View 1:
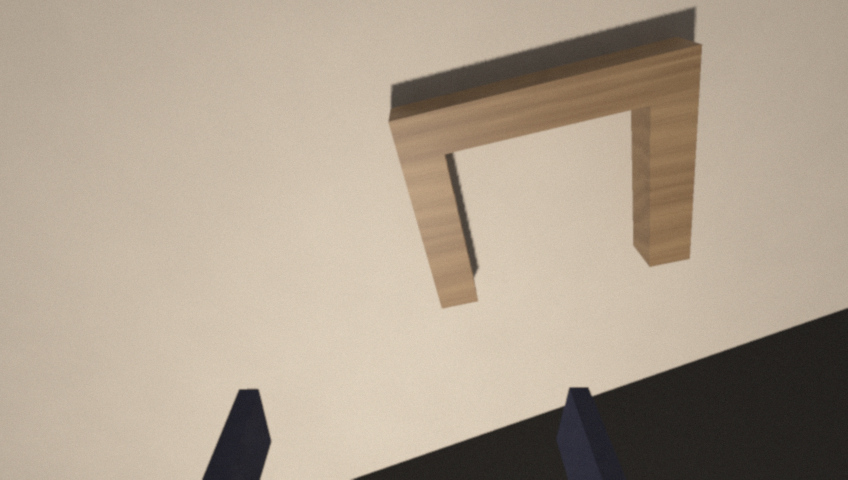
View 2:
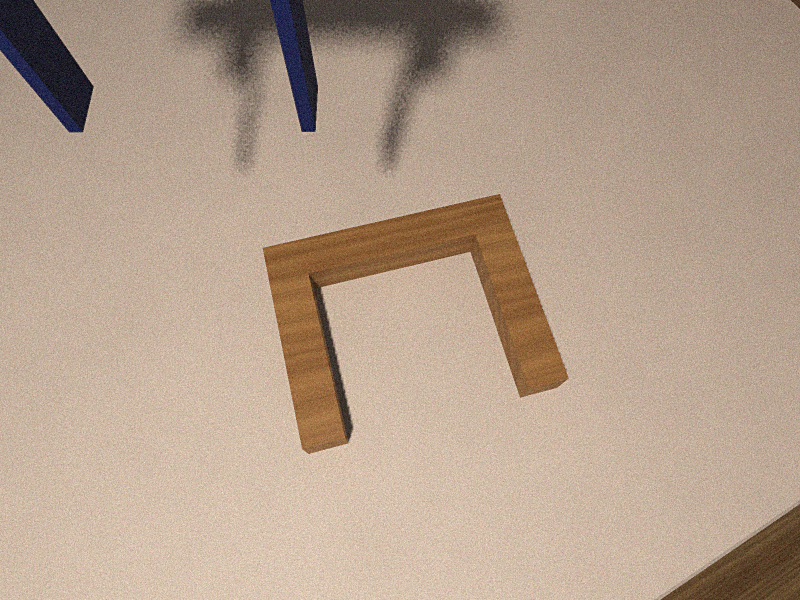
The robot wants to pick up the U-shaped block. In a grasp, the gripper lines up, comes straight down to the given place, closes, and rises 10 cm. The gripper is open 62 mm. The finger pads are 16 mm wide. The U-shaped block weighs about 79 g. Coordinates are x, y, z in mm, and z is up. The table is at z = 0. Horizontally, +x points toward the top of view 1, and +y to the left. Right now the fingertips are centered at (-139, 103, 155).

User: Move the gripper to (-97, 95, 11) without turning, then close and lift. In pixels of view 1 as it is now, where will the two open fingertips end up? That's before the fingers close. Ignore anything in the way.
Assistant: (360, 65) and (505, 67)

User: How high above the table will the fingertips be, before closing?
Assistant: 11 mm

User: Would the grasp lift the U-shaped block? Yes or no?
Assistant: No

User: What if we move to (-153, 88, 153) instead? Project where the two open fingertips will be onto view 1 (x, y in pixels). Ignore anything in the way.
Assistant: (344, 443) and (613, 441)

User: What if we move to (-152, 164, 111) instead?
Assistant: (112, 322) and (319, 322)
